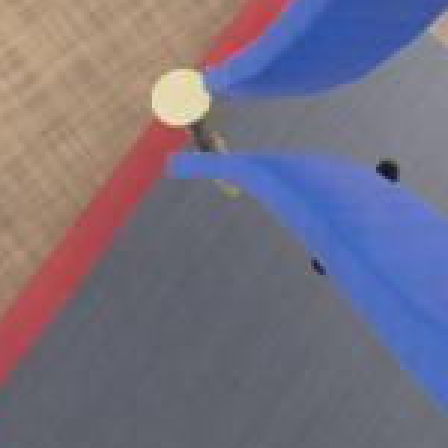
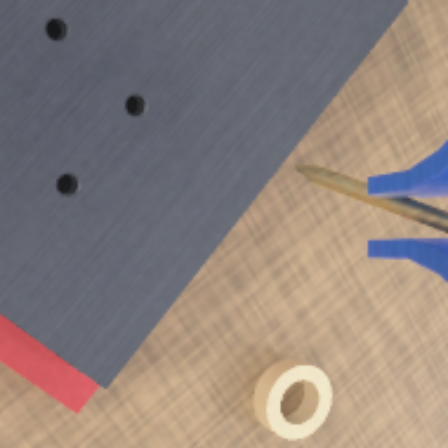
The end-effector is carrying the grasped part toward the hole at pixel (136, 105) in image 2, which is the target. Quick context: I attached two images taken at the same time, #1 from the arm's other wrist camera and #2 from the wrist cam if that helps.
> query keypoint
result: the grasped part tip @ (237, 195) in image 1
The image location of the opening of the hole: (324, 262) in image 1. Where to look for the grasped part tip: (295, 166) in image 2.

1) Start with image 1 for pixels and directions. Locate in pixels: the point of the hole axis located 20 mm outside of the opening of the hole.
(353, 252)
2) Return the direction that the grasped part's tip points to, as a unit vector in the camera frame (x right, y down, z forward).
[0.20, 0.32, 0.93]
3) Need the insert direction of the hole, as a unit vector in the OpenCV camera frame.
[-0.14, 0.15, 0.98]
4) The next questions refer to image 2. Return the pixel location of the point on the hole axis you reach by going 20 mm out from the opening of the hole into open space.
(183, 109)
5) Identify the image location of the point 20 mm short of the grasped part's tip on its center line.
(383, 199)
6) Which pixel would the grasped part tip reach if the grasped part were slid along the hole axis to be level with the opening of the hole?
(225, 155)
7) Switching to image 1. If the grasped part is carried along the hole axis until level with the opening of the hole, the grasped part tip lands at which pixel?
(212, 214)
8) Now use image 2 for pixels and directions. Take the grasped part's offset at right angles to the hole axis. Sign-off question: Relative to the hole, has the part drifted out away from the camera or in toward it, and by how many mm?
Out away from the camera, 19.8 mm
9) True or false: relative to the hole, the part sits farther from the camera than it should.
True
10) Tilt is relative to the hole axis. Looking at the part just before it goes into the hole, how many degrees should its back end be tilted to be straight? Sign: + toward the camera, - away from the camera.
+20°
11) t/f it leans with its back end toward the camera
false
